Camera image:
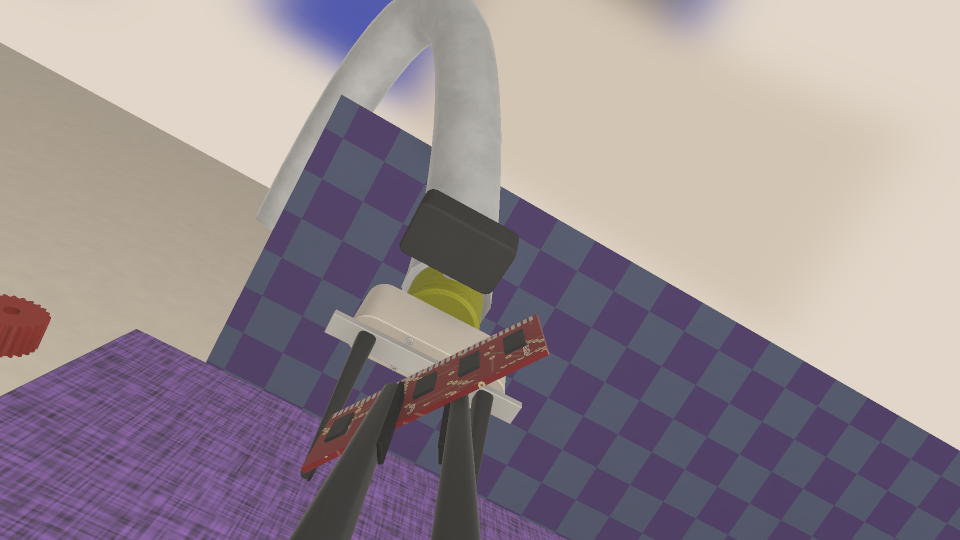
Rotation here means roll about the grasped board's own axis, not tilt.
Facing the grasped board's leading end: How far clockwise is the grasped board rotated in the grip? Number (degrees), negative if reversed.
28
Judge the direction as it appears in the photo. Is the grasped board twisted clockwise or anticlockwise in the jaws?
Anticlockwise
